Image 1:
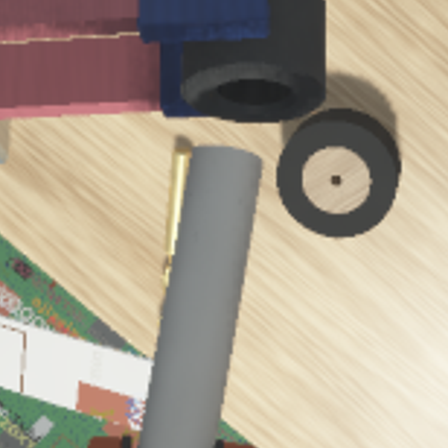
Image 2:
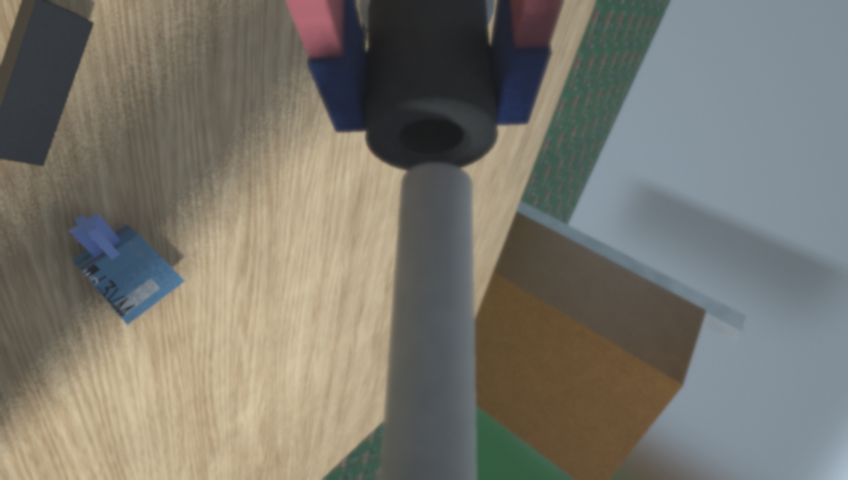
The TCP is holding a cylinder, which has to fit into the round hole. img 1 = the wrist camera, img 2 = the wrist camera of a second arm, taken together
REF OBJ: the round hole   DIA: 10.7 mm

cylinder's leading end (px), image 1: (227, 156)
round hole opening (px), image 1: (253, 97)
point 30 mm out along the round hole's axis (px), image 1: (248, 300)
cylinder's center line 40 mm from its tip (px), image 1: (177, 439)
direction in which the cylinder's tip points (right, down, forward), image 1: [0.18, -0.96, 0.22]
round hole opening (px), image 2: (431, 142)
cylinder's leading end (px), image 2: (436, 184)
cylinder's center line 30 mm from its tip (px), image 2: (430, 396)
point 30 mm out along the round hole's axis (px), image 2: (437, 328)
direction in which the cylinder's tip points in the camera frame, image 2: [0.04, -0.88, 0.47]
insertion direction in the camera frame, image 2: [-0.02, -0.94, 0.35]
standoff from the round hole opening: 9.4 mm
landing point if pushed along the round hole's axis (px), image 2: (434, 129)
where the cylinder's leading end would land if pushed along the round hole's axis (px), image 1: (229, 95)

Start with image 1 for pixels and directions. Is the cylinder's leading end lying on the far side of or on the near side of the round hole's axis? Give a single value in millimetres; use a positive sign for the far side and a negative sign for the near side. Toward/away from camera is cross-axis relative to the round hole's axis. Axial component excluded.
-0.4

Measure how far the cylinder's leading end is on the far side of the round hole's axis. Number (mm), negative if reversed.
-0.4

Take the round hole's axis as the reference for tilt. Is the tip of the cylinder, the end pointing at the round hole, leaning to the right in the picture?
Yes

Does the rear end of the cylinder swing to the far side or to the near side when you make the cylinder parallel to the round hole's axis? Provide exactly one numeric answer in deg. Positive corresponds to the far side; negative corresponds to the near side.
-4

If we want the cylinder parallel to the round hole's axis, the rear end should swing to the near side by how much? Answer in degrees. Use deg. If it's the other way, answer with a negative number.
4
